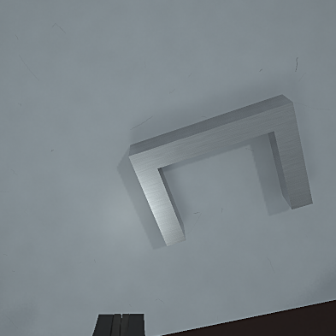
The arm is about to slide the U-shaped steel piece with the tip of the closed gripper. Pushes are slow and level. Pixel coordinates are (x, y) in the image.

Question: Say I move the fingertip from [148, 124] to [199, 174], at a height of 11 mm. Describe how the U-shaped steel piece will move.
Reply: It slides, and turns counterclockwise by about 25° (seen from above).
